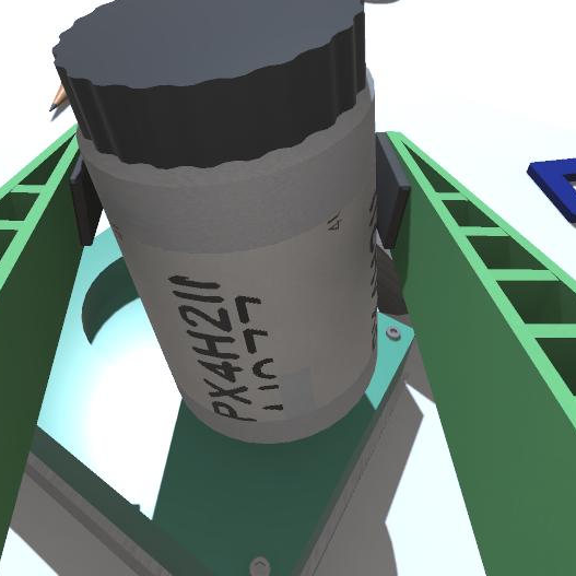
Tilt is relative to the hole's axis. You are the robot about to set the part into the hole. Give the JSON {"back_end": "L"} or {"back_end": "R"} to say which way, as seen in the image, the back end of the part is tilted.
{"back_end": "L"}
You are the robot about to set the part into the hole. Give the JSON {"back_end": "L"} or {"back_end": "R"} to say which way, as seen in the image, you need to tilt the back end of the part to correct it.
{"back_end": "R"}
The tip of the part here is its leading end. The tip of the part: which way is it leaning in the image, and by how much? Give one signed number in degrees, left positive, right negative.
-11°
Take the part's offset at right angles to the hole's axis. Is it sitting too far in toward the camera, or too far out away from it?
Too far in toward the camera
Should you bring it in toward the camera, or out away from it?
Out away from it
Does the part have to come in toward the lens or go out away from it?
out
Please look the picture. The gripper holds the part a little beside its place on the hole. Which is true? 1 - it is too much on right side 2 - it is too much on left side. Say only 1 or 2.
1
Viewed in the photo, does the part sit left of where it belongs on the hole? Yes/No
No
